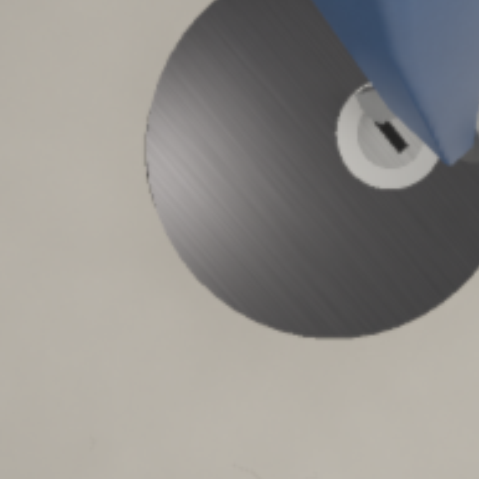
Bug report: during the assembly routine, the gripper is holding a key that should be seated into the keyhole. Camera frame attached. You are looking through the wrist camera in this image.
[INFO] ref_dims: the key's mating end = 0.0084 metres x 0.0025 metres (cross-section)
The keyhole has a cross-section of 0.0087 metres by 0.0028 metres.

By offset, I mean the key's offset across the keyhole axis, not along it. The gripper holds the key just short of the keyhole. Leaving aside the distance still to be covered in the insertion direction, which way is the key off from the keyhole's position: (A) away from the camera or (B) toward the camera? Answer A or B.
B
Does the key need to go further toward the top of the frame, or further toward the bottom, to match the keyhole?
Further toward the bottom
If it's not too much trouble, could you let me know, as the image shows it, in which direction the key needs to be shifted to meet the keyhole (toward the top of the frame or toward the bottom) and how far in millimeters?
Toward the bottom of the frame, 6 mm
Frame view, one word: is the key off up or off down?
up
